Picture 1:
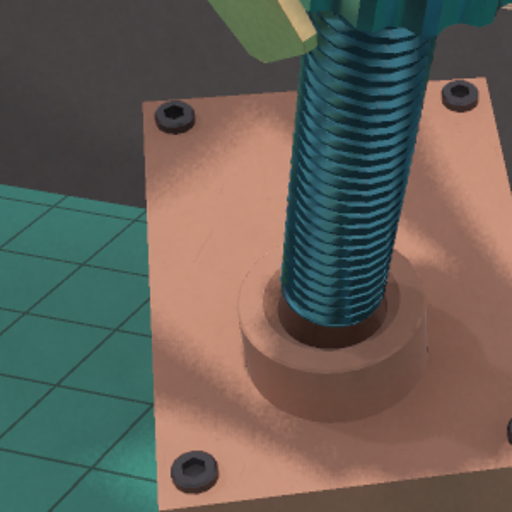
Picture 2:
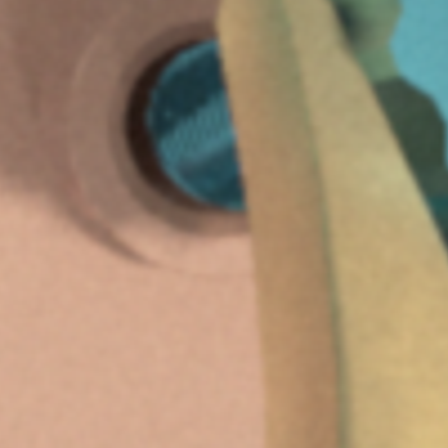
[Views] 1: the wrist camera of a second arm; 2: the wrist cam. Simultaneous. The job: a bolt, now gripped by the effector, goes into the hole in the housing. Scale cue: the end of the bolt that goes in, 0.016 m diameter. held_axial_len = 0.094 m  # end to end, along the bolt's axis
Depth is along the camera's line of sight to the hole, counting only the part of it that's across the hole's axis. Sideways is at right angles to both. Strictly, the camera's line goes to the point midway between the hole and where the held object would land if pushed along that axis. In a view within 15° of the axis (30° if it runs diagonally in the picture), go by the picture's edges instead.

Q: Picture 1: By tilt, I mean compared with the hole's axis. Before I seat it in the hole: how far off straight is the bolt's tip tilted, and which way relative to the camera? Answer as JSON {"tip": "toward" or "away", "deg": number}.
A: {"tip": "away", "deg": 10}
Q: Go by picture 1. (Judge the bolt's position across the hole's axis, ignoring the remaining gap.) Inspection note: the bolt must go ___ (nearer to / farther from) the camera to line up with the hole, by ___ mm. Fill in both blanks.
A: Farther from, 1 mm
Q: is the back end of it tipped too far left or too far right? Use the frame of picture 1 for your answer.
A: right
